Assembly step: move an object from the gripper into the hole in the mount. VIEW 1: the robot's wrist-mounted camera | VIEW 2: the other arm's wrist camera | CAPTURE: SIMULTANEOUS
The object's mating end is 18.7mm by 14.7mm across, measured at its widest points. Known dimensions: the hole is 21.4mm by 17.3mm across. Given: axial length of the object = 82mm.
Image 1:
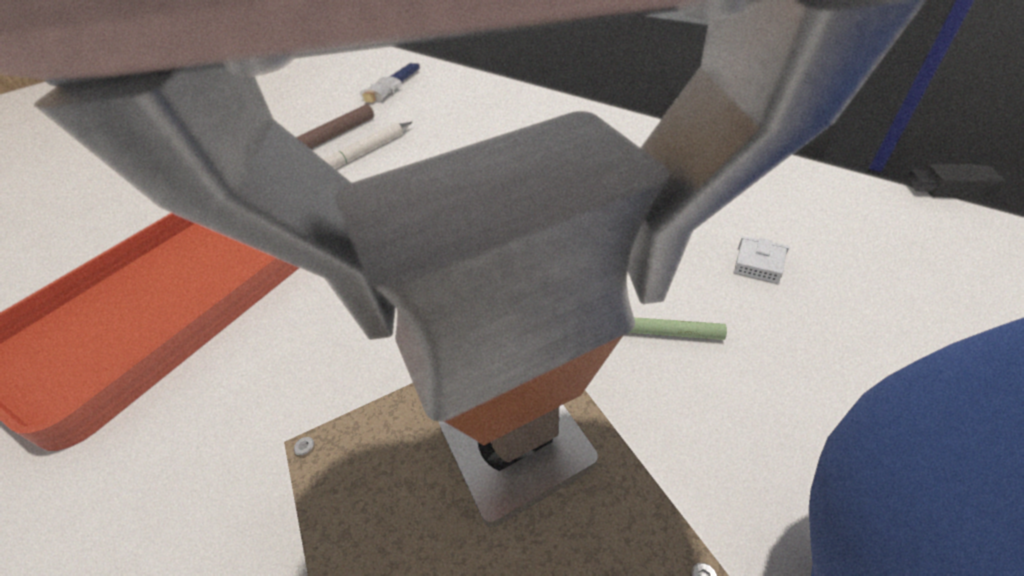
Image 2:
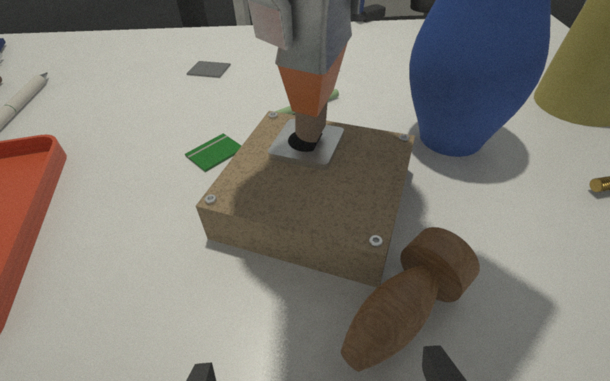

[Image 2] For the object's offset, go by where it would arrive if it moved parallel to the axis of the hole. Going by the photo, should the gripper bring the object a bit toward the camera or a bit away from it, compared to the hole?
A bit toward the camera, 0.9 mm.
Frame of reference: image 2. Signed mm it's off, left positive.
-3.1 mm
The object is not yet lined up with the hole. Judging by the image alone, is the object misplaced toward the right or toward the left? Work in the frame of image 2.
Toward the right
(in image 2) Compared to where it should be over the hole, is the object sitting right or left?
right
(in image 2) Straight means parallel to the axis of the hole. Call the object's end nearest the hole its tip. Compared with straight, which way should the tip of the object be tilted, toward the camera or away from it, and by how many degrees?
Toward the camera, 2°
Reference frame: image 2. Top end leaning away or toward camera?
toward
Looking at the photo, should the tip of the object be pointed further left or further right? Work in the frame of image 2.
It should be pointed further right.
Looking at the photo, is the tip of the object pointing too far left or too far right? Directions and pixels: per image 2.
It's pointing too far left.
